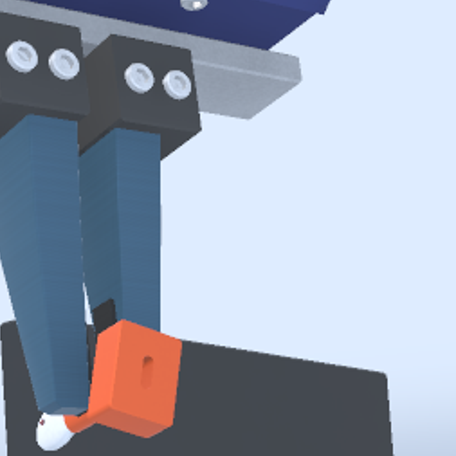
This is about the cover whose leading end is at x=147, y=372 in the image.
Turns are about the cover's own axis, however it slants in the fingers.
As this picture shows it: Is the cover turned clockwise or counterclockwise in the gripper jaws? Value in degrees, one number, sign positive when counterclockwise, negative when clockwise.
-15.5
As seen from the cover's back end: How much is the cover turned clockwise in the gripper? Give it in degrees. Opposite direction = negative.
-15.5
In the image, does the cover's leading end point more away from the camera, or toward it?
toward
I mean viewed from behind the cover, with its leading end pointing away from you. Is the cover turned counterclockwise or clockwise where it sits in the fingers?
counterclockwise
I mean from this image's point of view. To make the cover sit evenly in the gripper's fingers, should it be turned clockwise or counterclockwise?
counterclockwise
